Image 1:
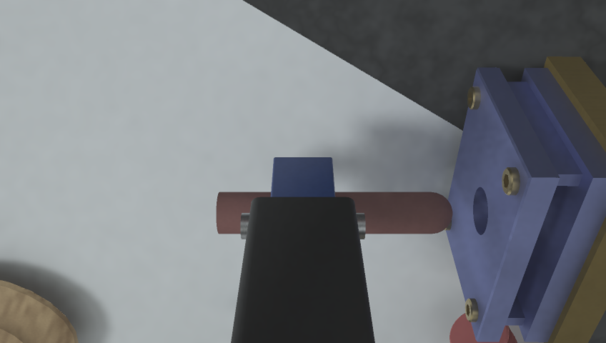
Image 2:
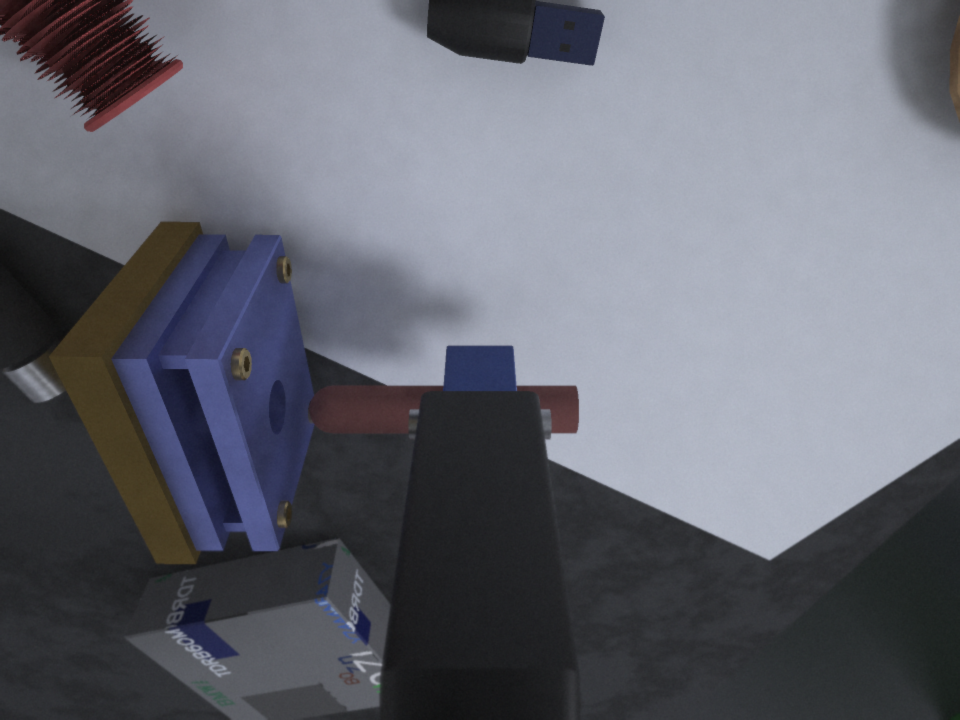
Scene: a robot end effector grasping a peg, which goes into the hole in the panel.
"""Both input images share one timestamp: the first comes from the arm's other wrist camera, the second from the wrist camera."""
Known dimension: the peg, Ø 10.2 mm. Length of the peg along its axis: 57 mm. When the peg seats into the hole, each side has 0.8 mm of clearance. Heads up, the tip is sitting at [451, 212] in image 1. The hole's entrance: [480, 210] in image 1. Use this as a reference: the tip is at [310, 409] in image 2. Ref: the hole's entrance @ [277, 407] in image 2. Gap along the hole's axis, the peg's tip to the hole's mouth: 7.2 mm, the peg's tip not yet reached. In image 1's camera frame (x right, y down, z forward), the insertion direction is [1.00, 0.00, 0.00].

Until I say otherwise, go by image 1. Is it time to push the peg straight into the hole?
Yes. It's lined up and straight, so guide it straight in.
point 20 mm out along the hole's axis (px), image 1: [398, 210]
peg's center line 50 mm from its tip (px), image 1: [246, 212]
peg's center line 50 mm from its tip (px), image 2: [544, 409]
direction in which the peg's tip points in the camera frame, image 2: [-1.00, 0.00, 0.00]
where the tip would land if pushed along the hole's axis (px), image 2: [276, 409]
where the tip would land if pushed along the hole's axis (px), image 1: [480, 213]
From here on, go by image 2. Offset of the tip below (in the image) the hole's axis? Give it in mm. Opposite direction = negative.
0.4
